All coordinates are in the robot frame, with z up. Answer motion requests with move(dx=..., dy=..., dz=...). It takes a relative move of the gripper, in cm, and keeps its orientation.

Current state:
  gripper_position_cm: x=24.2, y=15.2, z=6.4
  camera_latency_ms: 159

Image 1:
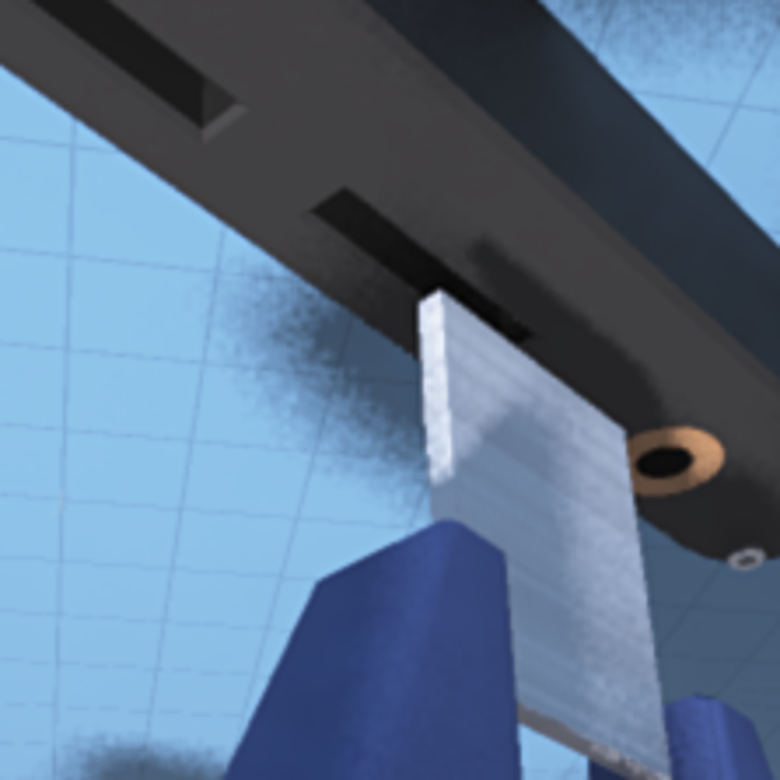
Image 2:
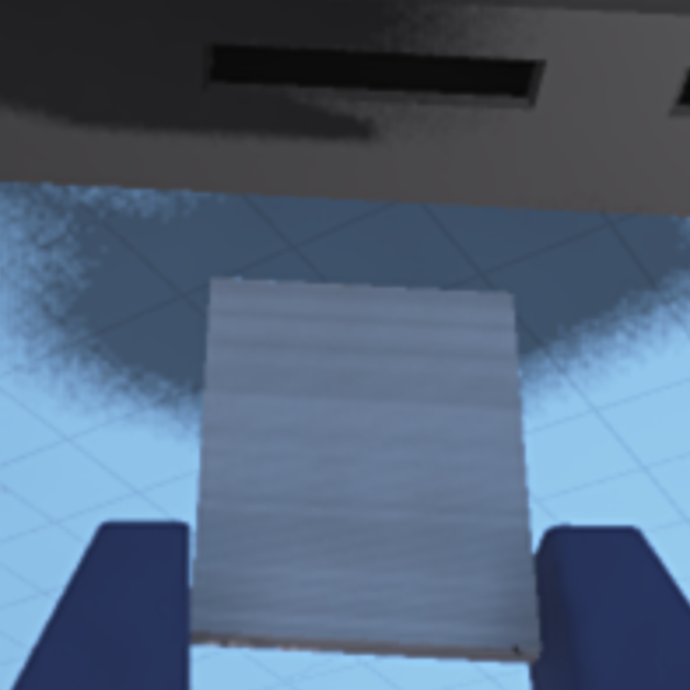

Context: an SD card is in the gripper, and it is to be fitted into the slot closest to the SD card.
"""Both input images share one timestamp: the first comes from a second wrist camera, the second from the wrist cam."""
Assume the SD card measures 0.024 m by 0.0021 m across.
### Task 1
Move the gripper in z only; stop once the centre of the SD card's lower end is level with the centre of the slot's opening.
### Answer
move(dx=0.0, dy=0.0, dz=-1.5)
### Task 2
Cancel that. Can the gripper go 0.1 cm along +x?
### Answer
move(dx=0.1, dy=0.0, dz=0.0)
